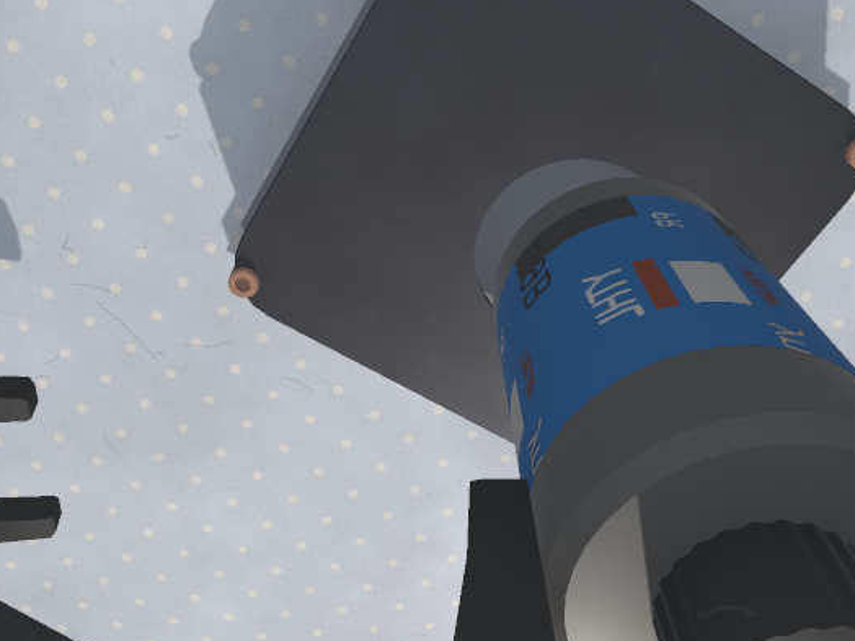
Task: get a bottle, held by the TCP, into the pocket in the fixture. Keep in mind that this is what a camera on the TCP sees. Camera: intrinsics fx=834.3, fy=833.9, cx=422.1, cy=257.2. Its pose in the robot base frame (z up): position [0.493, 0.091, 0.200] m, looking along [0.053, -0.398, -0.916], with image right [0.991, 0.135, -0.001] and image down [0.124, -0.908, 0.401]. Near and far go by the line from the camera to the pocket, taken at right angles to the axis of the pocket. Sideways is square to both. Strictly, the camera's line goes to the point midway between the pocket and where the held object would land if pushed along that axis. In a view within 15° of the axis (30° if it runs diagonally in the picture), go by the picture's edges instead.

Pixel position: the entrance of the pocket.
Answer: (573, 255)

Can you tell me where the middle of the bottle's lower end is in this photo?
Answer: (614, 290)

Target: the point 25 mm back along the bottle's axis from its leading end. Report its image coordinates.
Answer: (651, 368)

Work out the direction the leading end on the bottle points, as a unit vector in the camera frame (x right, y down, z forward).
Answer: [0.00, -0.41, 0.91]

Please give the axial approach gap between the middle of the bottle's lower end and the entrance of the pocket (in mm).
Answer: 43.6

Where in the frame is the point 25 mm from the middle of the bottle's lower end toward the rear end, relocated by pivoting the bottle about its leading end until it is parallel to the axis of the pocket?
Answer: (651, 366)

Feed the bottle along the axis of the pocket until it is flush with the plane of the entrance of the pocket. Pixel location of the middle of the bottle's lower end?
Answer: (573, 203)

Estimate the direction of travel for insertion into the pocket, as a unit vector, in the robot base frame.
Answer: [0.00, 0.00, -1.00]

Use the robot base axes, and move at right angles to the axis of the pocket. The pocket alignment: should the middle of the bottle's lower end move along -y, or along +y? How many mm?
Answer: 12.1 mm -y

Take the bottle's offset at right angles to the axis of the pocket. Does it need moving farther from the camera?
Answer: Yes.

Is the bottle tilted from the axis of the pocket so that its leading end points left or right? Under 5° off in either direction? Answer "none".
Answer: none

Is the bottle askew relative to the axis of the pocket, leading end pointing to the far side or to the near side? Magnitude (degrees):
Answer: 1° to the near side

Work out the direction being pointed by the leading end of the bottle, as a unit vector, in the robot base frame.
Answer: [0.00, 0.01, -1.00]

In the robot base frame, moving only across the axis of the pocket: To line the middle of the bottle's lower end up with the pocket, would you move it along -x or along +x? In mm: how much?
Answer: 2.6 mm +x
